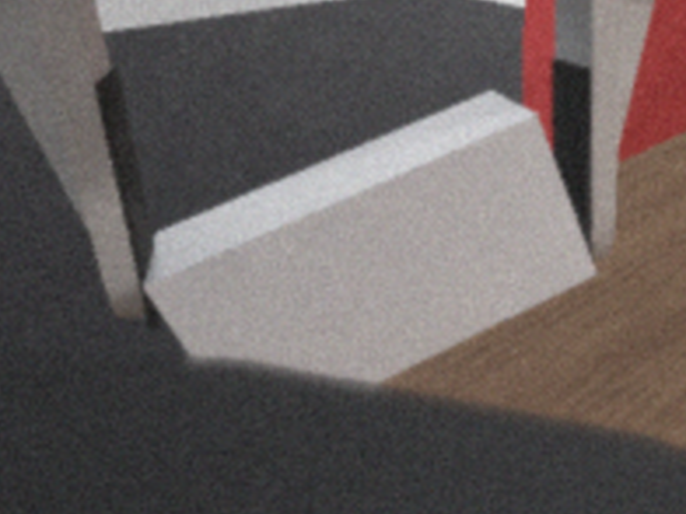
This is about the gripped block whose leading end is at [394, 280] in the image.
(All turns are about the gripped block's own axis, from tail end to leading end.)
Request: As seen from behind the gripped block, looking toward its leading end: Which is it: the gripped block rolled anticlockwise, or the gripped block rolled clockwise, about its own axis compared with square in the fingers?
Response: Clockwise
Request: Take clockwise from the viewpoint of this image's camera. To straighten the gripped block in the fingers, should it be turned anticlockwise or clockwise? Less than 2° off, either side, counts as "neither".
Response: Clockwise
